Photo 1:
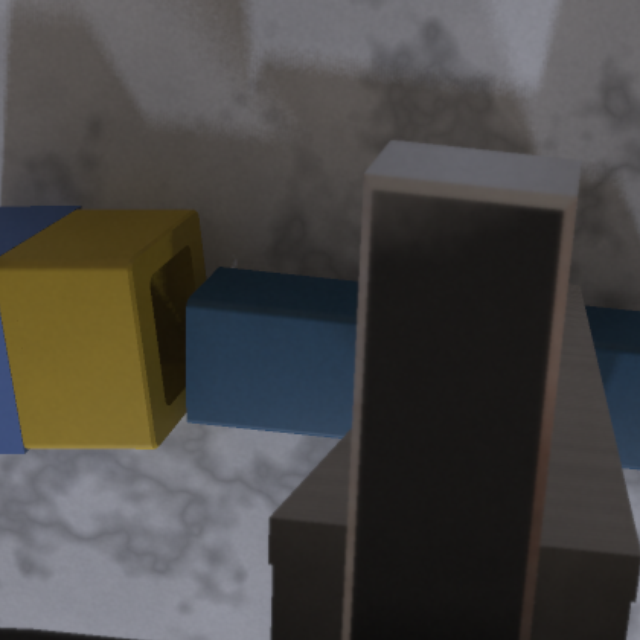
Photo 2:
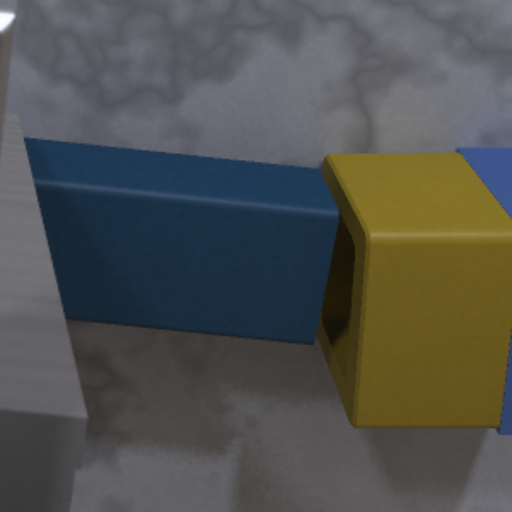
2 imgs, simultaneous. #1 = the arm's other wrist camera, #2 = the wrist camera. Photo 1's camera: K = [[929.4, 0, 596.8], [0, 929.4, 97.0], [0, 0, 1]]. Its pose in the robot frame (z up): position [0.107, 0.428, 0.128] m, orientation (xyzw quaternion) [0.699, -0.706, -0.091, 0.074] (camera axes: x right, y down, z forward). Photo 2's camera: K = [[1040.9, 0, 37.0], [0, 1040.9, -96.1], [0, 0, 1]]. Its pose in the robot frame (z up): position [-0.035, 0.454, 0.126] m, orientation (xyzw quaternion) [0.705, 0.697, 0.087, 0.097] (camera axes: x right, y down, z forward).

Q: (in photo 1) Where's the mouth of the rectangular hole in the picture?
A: x=178, y=323

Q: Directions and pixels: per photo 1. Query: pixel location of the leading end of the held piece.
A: x=204, y=343

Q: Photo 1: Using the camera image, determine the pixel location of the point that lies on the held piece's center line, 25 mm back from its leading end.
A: x=380, y=361

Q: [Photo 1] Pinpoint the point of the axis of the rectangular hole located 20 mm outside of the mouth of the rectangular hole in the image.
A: x=320, y=323

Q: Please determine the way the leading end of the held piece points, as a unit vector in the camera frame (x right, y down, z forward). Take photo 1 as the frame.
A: [-0.99, -0.11, -0.01]

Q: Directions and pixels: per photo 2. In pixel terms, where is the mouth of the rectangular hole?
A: x=337, y=285

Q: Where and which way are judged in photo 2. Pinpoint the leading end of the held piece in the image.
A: x=314, y=254

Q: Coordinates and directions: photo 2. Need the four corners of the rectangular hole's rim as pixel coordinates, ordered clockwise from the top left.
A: x=329, y=192, x=355, y=245, x=345, y=382, x=321, y=320

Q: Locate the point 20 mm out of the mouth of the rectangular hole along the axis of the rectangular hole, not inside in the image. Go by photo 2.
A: x=179, y=286

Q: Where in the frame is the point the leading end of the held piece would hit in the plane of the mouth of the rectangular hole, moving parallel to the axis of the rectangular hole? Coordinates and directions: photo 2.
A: x=336, y=254

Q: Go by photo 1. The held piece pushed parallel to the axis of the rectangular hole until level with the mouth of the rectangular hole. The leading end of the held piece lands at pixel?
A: x=185, y=343

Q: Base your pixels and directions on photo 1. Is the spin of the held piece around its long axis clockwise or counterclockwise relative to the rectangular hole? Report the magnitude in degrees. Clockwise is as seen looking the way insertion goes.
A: 1° counterclockwise

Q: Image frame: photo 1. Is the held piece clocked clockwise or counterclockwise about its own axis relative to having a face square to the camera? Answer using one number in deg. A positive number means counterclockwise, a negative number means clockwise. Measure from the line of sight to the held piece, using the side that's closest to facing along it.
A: 31

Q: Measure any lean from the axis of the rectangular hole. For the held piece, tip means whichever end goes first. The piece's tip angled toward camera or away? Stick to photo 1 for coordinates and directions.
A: toward

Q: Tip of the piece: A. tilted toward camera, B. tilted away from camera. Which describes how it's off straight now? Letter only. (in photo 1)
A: A

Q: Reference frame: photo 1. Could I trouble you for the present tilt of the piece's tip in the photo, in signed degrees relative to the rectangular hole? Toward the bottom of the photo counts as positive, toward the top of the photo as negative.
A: -6°

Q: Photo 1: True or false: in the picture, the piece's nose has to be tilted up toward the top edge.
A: False

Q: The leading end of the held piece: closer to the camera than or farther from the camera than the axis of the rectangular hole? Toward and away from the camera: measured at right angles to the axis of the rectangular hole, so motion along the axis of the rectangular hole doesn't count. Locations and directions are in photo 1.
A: farther

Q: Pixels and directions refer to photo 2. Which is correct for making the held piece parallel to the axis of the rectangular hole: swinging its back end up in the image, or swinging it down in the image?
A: down

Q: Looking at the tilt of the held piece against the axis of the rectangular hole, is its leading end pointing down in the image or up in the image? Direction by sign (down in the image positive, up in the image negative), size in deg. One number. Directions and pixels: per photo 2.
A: 6

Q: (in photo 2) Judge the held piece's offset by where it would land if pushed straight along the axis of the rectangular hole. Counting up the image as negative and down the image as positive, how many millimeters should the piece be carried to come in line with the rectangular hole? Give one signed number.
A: +4 mm

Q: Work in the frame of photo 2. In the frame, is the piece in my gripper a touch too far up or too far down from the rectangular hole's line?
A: up
